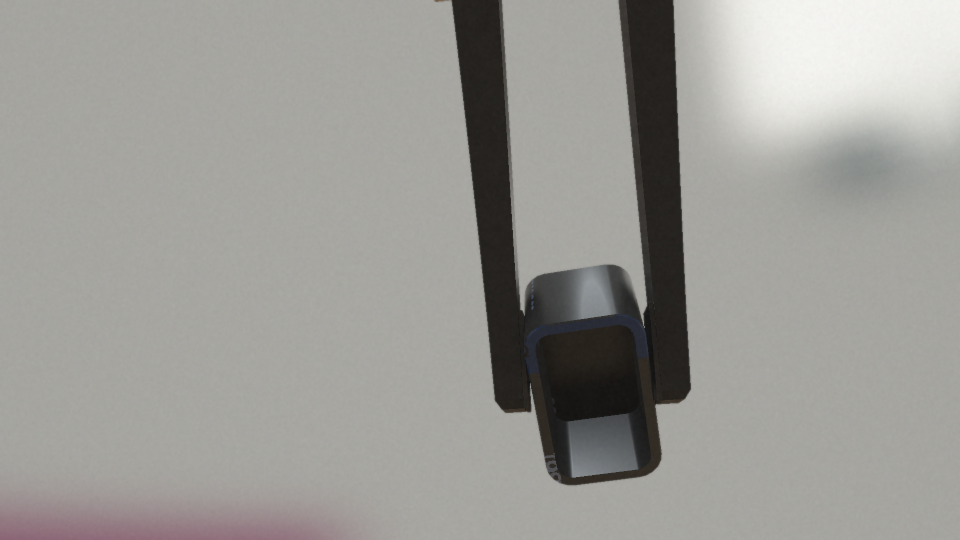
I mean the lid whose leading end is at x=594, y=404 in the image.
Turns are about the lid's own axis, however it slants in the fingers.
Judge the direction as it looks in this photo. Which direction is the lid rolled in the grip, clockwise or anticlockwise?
Anticlockwise
